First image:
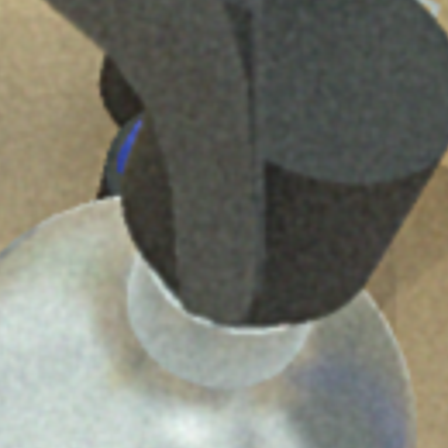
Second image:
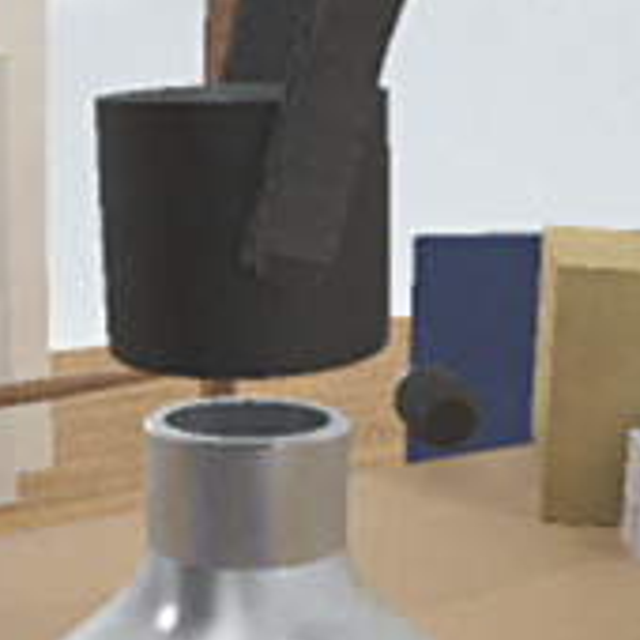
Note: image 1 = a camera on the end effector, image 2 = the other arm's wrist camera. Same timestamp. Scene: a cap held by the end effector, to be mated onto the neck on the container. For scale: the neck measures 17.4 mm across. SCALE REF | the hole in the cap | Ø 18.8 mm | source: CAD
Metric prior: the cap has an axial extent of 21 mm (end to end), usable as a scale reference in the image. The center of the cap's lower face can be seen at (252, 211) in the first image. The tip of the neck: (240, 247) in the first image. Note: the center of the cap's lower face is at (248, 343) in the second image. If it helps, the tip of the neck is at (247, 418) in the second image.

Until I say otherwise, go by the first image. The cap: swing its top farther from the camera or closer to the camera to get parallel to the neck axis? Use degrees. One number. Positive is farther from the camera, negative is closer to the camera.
-3

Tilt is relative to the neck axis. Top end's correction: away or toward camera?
toward

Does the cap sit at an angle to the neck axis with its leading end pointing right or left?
left

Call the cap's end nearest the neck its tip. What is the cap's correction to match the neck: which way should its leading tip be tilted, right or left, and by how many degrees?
Right, 3 degrees
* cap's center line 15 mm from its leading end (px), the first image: (302, 107)
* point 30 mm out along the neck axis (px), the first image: (318, 43)
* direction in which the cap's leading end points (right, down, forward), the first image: [-0.29, 0.59, 0.76]
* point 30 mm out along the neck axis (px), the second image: (252, 58)
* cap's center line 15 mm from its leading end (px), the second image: (243, 164)
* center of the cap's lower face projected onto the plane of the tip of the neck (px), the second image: (248, 417)
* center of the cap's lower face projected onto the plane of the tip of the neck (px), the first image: (237, 249)

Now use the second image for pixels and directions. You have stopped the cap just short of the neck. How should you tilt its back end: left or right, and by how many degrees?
Right, 2°

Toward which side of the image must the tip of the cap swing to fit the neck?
Left
